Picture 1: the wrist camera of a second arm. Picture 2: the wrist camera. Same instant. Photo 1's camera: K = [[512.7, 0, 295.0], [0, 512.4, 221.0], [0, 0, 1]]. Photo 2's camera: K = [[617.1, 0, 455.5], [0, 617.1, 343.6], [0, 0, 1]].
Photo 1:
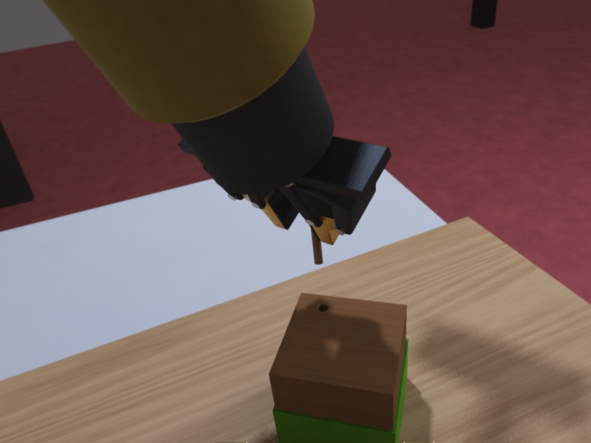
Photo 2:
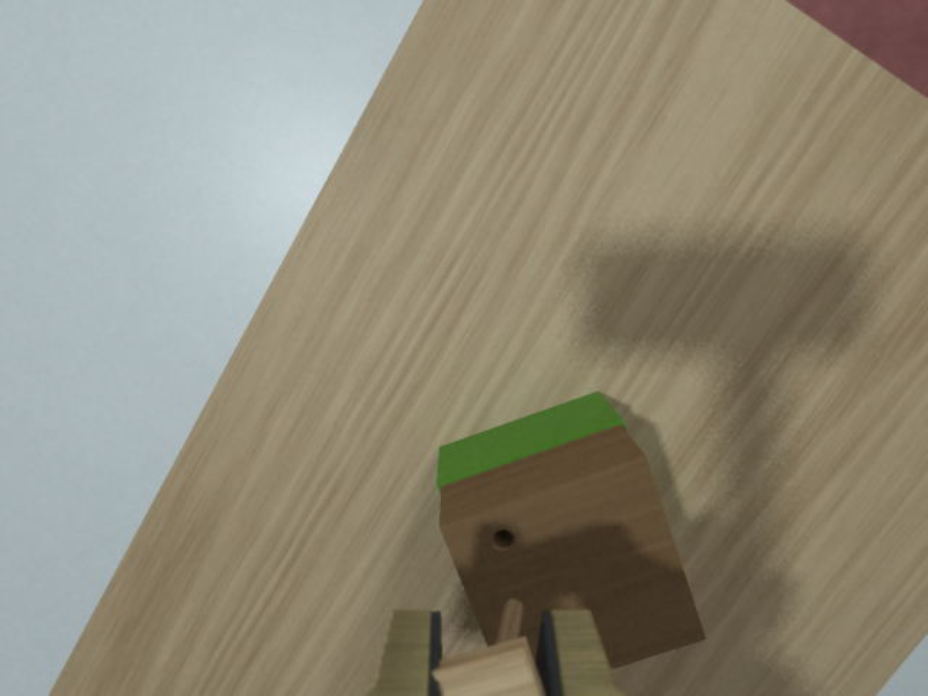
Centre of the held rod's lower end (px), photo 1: [318, 262]
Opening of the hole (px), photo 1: [323, 307]
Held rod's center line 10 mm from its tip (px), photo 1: [316, 244]
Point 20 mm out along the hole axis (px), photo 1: [320, 278]
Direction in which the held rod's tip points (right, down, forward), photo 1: [0.11, 0.95, 0.30]
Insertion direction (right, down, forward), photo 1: [0.10, 0.83, 0.55]
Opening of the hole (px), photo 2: [503, 540]
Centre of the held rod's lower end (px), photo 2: [513, 608]
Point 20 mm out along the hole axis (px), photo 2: [509, 582]
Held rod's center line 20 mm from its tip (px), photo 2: [504, 651]
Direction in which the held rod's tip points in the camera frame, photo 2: [0.17, 0.02, 0.98]
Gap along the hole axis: 30.3 mm
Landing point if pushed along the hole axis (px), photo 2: [503, 539]
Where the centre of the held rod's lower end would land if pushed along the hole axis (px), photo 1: [323, 307]
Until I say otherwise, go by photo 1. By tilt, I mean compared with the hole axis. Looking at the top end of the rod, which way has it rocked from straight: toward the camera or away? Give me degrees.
Away from the camera, 16°
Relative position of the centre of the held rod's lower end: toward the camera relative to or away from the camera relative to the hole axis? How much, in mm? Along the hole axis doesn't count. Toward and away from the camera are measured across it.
Away, 0.1 mm
